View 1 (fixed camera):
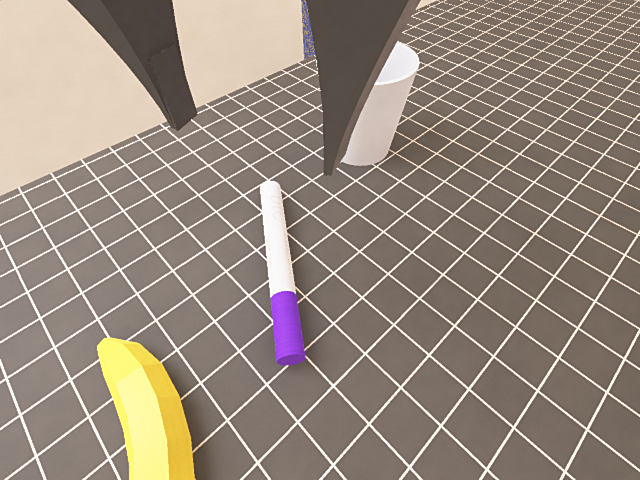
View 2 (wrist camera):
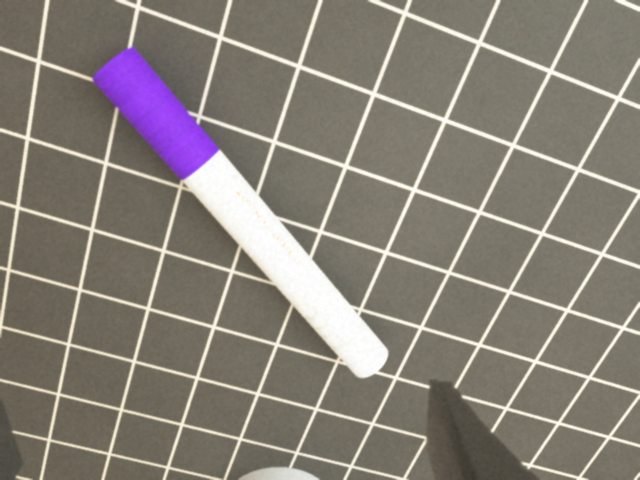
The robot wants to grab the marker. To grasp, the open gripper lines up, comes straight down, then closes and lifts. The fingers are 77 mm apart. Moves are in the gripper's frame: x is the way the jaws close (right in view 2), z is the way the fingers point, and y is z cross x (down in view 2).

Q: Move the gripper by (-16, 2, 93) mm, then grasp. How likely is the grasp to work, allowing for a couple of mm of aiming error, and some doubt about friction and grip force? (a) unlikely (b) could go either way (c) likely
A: b

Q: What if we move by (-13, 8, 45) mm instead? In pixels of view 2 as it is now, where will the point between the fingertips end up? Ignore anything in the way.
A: (197, 328)
